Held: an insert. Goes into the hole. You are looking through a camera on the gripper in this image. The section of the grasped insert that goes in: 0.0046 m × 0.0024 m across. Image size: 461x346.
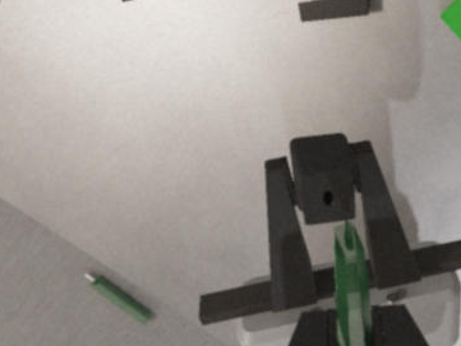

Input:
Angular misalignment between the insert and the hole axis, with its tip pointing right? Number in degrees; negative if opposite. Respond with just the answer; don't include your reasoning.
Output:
+6

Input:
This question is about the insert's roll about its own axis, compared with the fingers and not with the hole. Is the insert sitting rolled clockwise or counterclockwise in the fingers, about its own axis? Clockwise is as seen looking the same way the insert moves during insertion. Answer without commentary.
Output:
counterclockwise

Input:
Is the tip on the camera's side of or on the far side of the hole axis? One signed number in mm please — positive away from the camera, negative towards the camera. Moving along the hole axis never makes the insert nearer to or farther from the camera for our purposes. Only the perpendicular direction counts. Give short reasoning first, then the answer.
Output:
Tip at (348, 226), hole at (328, 198)
Gap along the axis ≈ 4.0 mm
Pushed straight in, it lands at (346, 219)
Its miss has a component of 24.5 px away from the camera
Scale that way ≈ 2.74 px/mm
Offset = 24.5 / 2.74 = 8.9 mm
Answer: +8.9

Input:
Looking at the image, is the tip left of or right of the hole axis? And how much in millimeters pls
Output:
3.5 mm right

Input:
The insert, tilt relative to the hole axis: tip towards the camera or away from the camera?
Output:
away

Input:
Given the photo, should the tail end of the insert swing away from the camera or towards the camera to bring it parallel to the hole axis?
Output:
away

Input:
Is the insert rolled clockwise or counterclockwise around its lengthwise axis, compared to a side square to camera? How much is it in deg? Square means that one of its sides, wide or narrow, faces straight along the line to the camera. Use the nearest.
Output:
17° counterclockwise
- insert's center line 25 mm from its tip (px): (351, 272)
